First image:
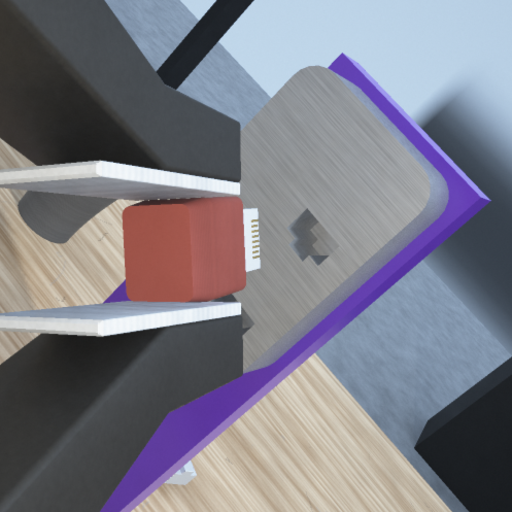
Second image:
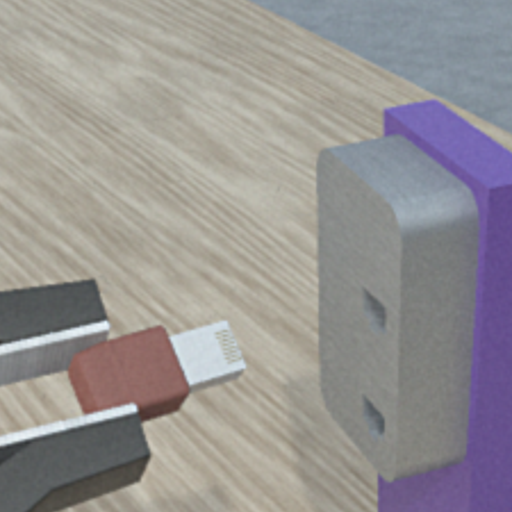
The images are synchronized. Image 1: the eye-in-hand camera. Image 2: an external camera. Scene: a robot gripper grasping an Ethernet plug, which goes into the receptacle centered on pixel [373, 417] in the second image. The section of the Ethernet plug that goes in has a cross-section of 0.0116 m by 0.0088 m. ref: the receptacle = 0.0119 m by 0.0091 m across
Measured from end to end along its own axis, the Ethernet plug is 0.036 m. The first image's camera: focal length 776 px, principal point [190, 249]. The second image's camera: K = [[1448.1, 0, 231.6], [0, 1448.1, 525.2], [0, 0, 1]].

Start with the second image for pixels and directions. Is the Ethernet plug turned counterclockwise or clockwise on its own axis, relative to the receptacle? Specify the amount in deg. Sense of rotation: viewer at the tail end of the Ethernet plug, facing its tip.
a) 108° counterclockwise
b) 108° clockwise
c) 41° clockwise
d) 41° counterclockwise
c
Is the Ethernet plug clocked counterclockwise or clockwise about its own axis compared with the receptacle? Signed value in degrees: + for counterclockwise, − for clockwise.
-41
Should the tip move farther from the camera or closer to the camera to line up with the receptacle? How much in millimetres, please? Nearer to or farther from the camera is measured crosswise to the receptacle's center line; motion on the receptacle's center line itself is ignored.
farther, 14.9 mm
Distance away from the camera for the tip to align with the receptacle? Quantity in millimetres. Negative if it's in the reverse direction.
14.9
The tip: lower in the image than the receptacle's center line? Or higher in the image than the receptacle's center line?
higher
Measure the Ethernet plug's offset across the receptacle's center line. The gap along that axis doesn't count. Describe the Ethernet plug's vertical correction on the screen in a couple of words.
Move it down
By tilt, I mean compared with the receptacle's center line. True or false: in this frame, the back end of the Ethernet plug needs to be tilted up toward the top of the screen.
True
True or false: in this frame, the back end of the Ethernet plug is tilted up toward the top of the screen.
False
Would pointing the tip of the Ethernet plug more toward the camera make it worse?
No
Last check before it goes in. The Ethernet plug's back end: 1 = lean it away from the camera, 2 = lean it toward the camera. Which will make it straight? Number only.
1
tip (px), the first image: [243, 238]
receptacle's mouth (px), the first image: [231, 313]
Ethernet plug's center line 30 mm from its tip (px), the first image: [173, 250]
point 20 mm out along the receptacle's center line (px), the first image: [190, 319]
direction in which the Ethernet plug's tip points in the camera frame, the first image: [0.44, -0.08, 0.90]
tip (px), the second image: [233, 349]
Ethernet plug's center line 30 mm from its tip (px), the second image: [107, 387]
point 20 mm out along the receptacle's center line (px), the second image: [295, 437]
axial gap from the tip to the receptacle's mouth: 34.2 mm
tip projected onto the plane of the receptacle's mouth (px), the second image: [374, 316]
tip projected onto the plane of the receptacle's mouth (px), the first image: [308, 241]
